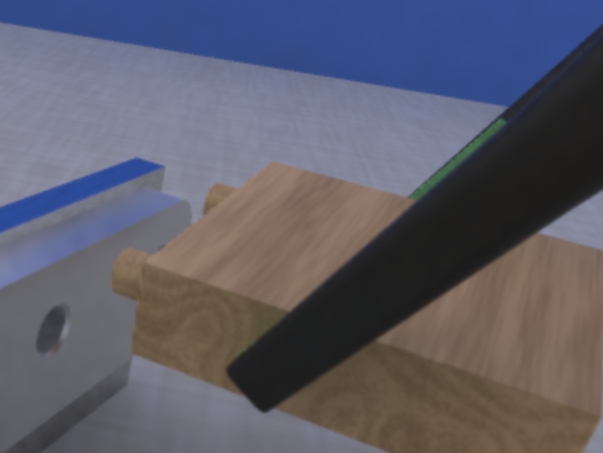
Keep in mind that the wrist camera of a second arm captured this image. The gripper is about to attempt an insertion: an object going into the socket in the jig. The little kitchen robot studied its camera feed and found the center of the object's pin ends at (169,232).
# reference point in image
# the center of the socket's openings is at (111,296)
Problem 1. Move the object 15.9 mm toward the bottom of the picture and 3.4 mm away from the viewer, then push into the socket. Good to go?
No. Swing the object's rear end 3° toward the viewer, pivoting on its leading end. Roll it 3° clockwise, as seen from its rear end. Then make that move, and guide it straight in.

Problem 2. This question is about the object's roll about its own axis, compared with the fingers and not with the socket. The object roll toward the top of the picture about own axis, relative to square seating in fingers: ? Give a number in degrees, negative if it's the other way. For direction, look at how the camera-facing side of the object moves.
0
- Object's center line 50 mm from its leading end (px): (432,315)
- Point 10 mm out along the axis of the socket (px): (154,313)
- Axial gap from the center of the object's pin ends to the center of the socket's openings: 8.3 mm
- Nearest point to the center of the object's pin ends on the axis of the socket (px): (146,310)
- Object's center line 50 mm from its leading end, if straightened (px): (429,322)
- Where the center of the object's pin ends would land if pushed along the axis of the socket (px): (132,219)
